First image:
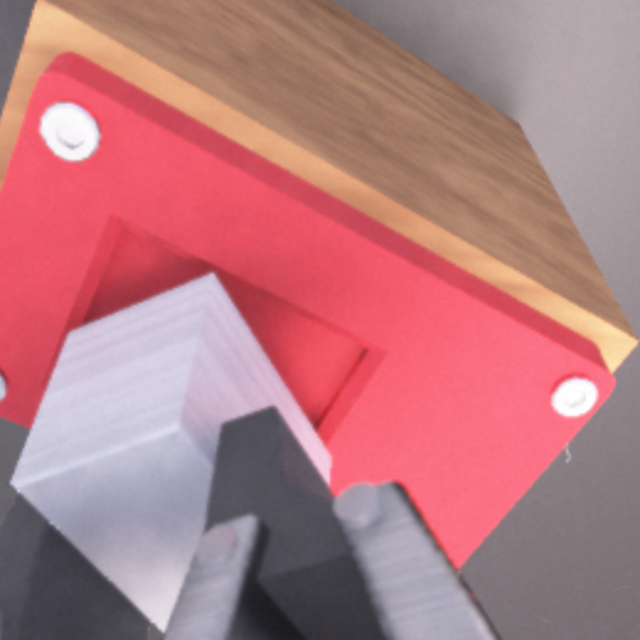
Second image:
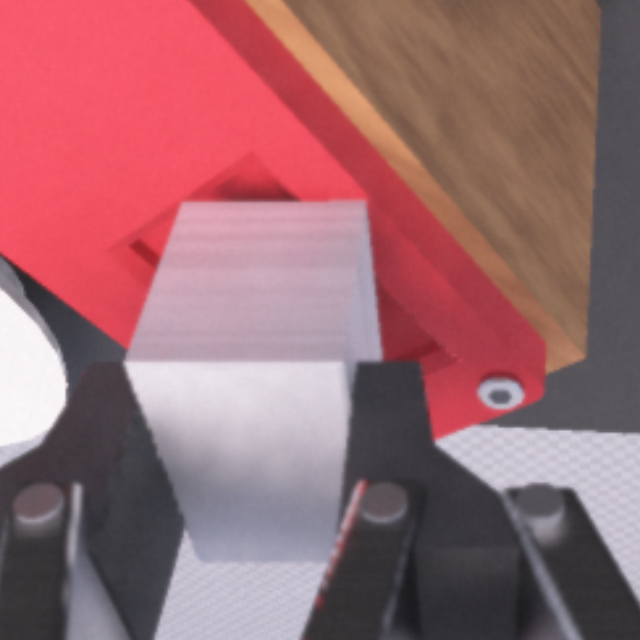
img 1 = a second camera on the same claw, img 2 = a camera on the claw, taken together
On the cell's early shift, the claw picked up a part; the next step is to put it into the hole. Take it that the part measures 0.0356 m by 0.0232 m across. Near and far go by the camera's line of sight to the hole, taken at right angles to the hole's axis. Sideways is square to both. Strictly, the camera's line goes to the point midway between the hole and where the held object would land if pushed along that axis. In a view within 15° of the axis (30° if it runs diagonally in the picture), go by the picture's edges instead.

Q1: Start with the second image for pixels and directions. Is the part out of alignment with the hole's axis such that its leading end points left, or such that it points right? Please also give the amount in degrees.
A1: 4° left
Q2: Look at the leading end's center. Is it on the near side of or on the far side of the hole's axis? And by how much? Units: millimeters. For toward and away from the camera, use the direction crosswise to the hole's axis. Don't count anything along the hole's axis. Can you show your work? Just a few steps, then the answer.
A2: The second image: leading end at (294, 309), hole at (287, 308)
The first image: leading end at (208, 396), hole at (213, 369)
Let g be the gap along the axis, d the offset away from the second image's camera, and s the offset to the right in the second image
s ≈ 1.0 mm
In the second image it looks -0.2 mm out along the axis: 0.72 g + 0.69 d = -0.2
In the first image it looks 3.9 mm out along the axis: 0.52 g - 0.82 d + 0.23 s = 3.9
Solving: g = 2.5 mm, d = -2.9 mm
Final answer: 2.9 mm to the near side
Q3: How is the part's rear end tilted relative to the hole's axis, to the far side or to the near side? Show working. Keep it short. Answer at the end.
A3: Leading end at (294, 309)
30 mm back along its center line: (263, 470)
If it were straight, that would be at (241, 480)
The difference has a component of 14.7 px to the near side
At about 4.65 px/mm, that's 14.7 / 4.65 = 3.2 mm
Its rear end leans asin(3.2 / 30) = 6° that way, so its leading end points to the far side
Final answer: Near side
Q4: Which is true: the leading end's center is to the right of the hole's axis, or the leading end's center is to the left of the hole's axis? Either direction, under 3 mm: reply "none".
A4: none
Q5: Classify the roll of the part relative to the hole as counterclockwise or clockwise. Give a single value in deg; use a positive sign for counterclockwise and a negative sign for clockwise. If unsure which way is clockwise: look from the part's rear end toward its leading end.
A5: -35
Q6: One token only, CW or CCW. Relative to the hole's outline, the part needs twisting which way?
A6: CCW
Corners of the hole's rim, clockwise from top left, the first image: (119, 232), (370, 356), (289, 480), (57, 383)
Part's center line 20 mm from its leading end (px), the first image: (189, 490)
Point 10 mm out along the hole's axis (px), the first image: (208, 407)
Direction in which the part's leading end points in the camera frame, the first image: [0.01, -0.74, 0.67]
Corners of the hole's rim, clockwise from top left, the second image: (123, 255), (252, 169), (441, 358), (313, 414)
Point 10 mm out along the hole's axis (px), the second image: (271, 358)
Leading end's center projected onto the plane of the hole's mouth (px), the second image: (298, 297)
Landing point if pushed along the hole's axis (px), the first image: (210, 386)
